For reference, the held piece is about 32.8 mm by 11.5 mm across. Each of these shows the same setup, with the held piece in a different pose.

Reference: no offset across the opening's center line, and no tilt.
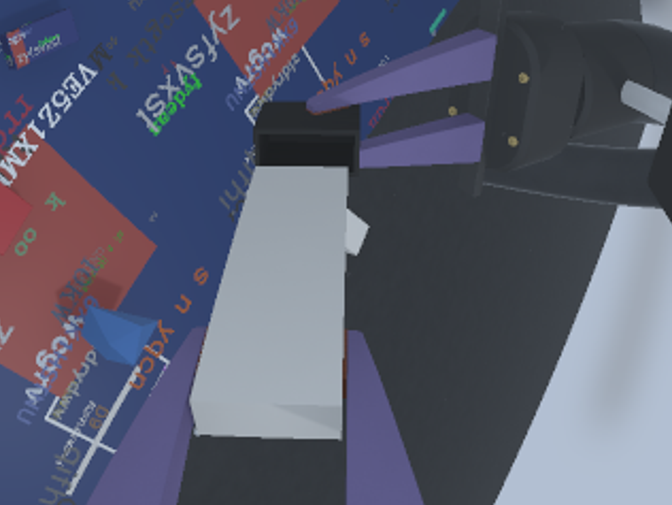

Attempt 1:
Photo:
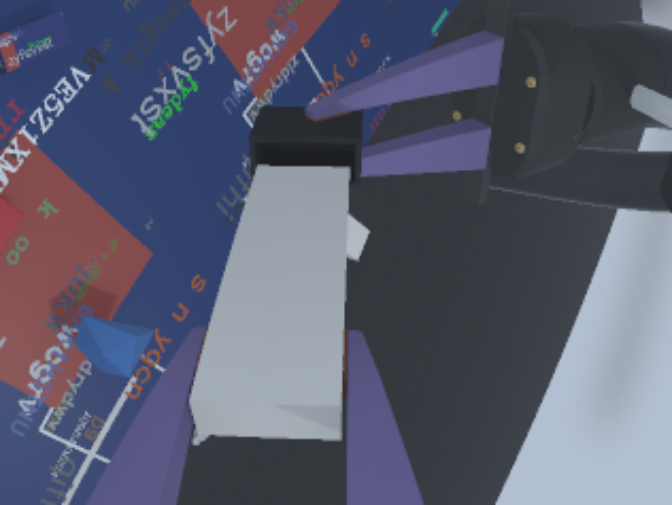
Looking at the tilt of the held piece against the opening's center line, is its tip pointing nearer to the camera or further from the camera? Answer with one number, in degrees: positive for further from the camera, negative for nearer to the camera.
0

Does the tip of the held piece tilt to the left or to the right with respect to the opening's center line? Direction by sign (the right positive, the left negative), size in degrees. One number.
0
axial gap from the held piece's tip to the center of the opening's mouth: 11 mm

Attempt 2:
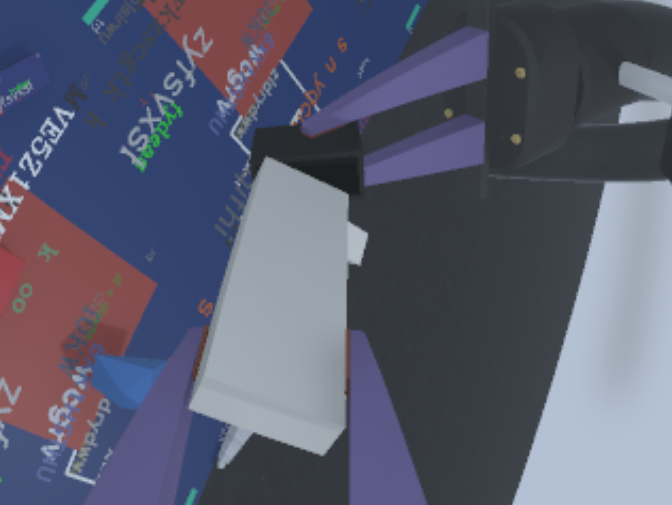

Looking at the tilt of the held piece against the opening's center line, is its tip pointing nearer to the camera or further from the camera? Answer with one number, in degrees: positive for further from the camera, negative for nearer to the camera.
+2

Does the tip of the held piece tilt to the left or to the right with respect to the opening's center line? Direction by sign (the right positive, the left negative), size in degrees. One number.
+4
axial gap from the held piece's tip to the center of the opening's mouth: 6 mm

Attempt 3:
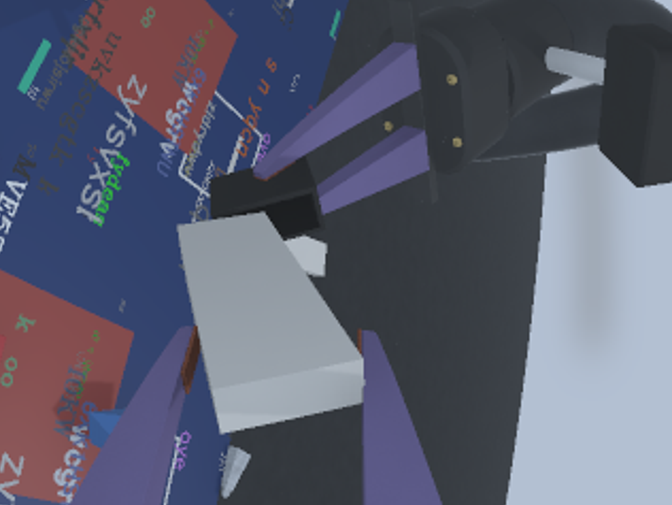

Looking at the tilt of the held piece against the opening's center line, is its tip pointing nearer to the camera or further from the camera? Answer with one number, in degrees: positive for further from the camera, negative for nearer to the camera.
+12

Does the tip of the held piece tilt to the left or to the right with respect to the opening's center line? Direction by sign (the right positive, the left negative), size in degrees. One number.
-7
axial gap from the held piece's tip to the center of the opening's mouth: 8 mm
